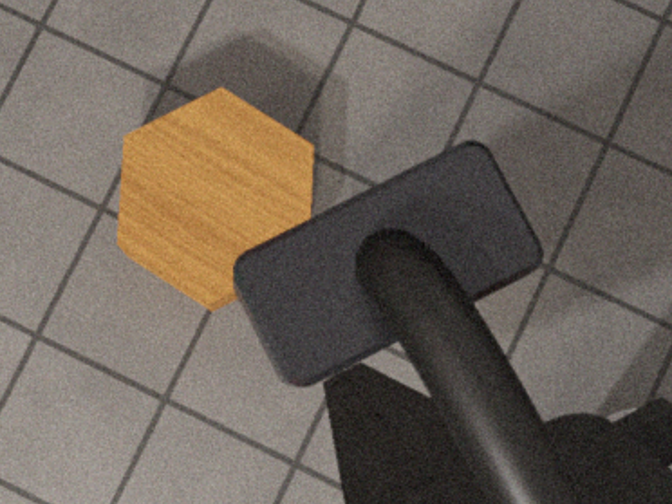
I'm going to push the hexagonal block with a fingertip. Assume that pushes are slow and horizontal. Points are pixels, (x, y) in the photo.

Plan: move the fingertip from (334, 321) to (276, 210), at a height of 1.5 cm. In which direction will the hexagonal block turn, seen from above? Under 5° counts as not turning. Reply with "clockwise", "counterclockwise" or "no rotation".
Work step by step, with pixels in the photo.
In the photo, it goes mostly up.
The center of mass is at (216, 203).
The push's line passes right of the center of mass.
Pushing up, right of the center of mass, turns it counterclockwise.
Answer: counterclockwise
